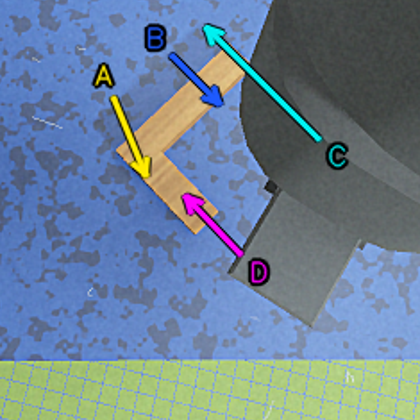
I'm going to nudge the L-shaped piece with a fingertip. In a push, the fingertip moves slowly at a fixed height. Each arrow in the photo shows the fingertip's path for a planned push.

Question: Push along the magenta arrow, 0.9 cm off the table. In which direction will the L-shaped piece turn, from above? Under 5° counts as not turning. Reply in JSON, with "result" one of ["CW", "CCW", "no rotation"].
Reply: {"result": "CW"}
